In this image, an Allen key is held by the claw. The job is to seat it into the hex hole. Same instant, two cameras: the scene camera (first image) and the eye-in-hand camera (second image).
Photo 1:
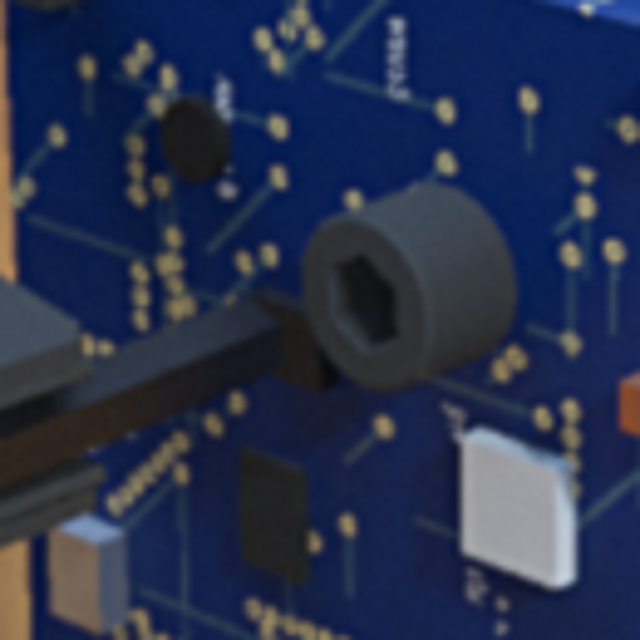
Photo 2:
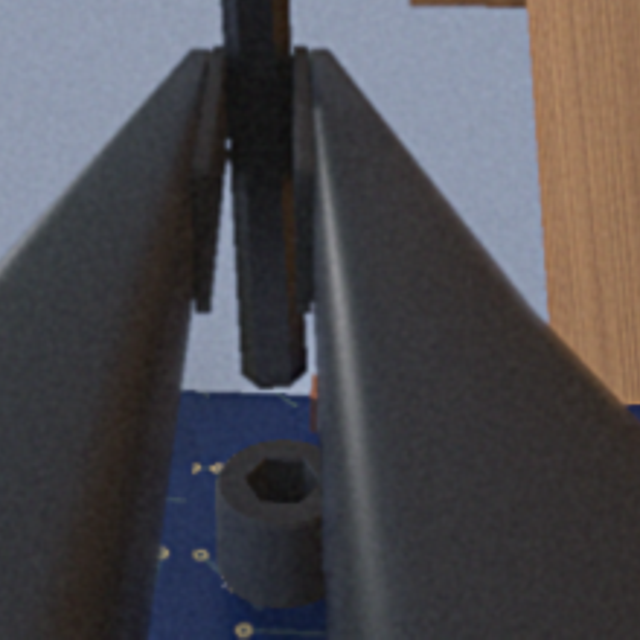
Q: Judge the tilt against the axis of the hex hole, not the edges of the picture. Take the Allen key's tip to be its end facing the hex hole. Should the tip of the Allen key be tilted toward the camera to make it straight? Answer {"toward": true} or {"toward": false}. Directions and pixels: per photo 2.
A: {"toward": false}
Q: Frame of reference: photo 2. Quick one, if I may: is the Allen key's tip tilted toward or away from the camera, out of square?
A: Toward
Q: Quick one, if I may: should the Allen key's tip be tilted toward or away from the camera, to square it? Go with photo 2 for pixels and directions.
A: Away
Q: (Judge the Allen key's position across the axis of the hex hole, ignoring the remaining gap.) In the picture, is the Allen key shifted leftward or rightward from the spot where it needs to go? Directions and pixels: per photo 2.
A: It's shifted leftward.
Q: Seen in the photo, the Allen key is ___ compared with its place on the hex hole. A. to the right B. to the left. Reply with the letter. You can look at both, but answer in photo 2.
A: B
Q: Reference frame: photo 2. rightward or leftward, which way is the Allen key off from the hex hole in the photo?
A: leftward
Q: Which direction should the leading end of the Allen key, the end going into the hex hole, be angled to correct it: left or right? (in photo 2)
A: left
